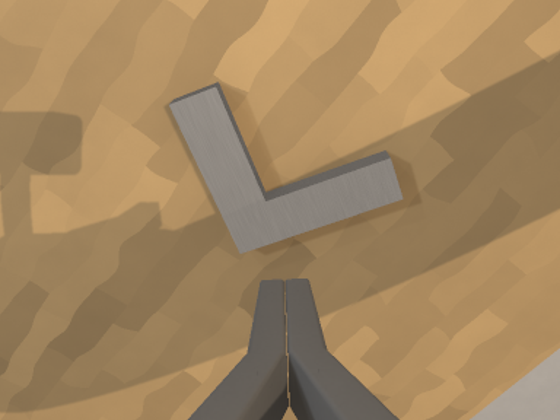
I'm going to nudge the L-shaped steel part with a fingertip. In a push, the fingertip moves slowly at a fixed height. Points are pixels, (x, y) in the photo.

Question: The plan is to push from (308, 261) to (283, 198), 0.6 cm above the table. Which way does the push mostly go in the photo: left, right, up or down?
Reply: up

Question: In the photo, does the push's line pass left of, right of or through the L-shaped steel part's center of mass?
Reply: Through it

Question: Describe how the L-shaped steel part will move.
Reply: It slides along with almost no turn.
